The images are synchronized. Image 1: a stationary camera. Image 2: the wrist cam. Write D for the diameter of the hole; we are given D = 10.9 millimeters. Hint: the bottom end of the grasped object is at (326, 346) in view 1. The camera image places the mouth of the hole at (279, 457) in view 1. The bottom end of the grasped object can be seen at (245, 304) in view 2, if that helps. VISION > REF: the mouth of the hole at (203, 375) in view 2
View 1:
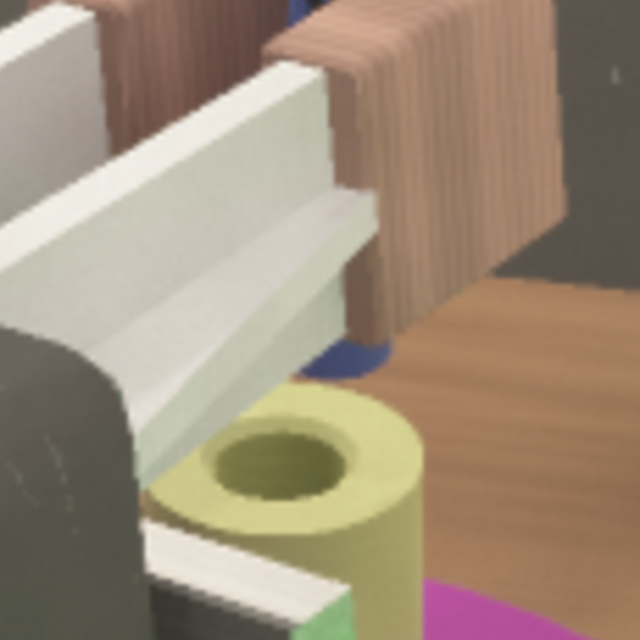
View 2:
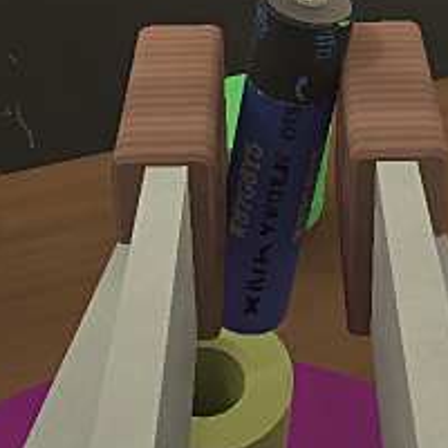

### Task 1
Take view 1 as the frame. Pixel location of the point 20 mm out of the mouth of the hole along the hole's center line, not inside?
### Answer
(277, 245)
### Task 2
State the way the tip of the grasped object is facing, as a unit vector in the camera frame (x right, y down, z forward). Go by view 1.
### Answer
[0.00, 0.80, 0.59]
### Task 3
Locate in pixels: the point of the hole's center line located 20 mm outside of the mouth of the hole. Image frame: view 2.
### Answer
(210, 255)
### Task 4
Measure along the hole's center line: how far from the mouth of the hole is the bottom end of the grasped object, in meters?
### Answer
0.0122 m
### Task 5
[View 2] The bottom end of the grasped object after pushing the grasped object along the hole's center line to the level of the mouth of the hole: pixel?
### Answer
(240, 375)
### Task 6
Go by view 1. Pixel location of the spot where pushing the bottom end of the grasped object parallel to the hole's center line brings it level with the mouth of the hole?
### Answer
(327, 474)
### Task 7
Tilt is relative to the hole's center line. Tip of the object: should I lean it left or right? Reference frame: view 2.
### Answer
Right.
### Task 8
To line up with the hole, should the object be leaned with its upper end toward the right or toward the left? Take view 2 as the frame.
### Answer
Its upper end should be leaned toward the left.
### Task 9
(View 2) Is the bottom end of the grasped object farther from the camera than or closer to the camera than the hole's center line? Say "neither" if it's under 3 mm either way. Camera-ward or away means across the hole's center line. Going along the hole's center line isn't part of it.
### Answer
neither
